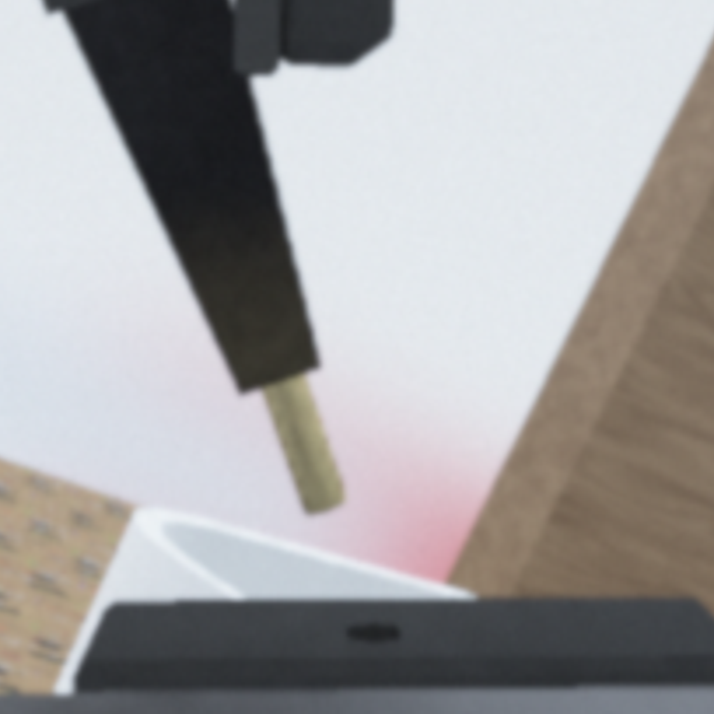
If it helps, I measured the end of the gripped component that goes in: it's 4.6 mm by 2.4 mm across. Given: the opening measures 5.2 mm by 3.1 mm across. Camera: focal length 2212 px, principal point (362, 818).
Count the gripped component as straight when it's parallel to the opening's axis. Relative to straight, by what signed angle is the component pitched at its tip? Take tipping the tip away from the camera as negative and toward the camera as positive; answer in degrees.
-7°
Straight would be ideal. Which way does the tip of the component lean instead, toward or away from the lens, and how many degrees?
Away from the lens, 7°
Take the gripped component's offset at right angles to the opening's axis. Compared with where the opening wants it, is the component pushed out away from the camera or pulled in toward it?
Pulled in
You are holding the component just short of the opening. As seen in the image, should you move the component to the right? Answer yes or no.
Yes
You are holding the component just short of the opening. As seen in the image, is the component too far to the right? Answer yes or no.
No
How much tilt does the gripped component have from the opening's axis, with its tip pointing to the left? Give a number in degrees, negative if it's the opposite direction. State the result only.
-18
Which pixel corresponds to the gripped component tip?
(325, 502)
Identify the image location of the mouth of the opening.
(374, 632)
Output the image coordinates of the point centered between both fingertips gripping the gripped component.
(104, 26)
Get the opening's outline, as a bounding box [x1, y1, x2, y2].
[346, 623, 402, 641]
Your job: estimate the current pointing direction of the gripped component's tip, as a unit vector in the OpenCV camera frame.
[0.31, 0.87, 0.37]
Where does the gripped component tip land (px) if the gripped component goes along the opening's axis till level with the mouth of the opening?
(326, 646)
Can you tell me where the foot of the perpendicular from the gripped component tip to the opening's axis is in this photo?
(374, 493)
